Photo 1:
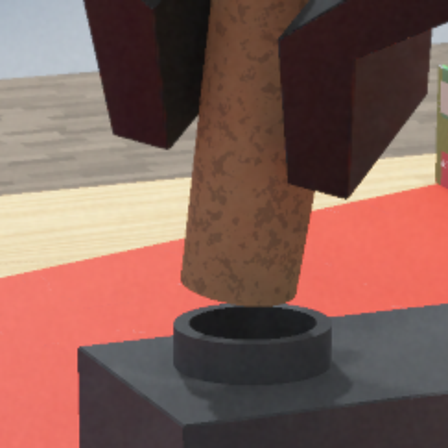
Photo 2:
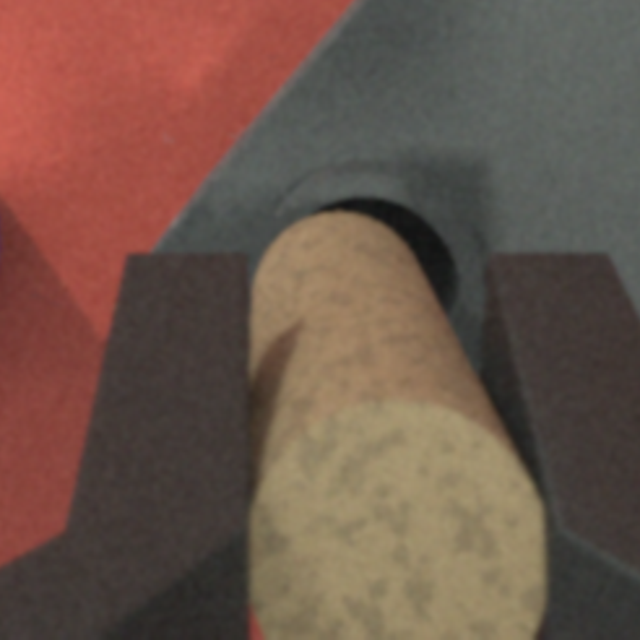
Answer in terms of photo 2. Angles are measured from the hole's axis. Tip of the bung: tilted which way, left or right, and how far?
9° to the left
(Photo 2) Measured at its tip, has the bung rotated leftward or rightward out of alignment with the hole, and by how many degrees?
Leftward, 9°
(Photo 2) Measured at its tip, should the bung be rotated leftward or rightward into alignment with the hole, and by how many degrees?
Rightward, 9°
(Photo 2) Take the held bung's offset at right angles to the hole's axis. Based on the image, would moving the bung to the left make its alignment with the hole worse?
Yes
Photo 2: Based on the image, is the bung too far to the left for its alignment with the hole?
Yes
